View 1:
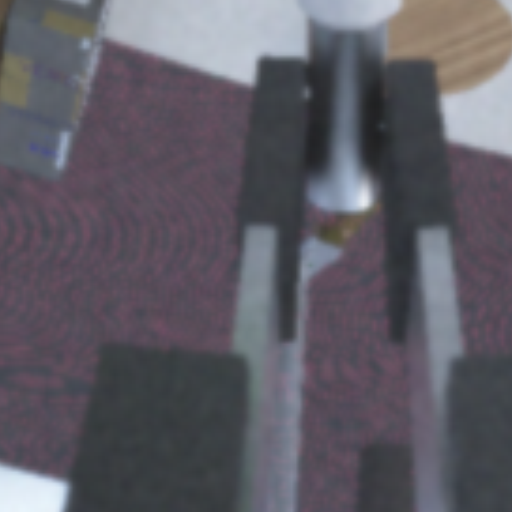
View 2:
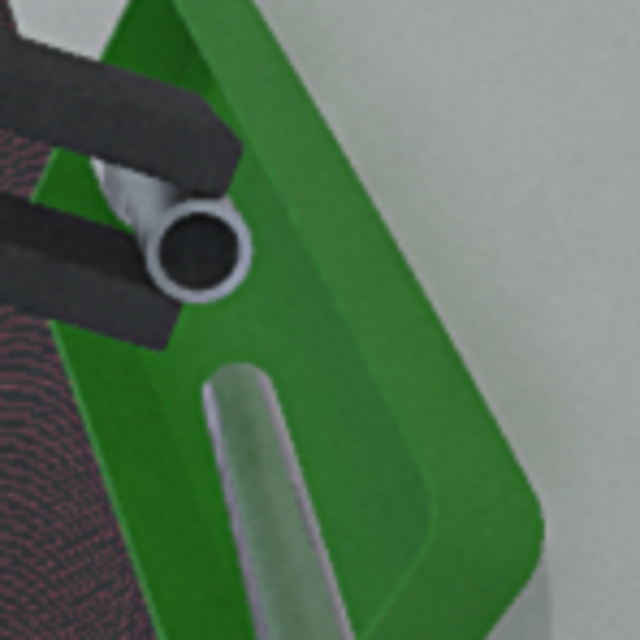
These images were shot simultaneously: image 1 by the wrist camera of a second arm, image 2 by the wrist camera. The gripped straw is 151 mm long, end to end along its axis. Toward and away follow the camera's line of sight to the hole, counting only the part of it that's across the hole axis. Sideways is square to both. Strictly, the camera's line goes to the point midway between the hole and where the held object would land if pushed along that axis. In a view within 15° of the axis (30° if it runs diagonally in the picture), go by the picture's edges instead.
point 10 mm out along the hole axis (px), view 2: [212, 279]
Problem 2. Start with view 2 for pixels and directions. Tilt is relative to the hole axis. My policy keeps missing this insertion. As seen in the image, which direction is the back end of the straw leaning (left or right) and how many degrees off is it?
Left, 3.0 degrees
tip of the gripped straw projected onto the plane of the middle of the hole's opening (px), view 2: [212, 338]
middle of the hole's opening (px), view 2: [199, 251]
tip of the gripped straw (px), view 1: [288, 250]
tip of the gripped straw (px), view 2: [238, 396]
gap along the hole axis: 18.1 mm
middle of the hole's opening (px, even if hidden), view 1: [342, 188]
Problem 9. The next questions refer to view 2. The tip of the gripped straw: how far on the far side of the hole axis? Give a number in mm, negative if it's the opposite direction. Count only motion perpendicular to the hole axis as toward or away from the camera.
+9.4
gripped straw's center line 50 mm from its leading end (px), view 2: [304, 635]
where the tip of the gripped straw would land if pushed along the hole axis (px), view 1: [287, 168]
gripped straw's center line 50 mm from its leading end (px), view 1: [281, 428]
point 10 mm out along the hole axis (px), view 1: [341, 235]
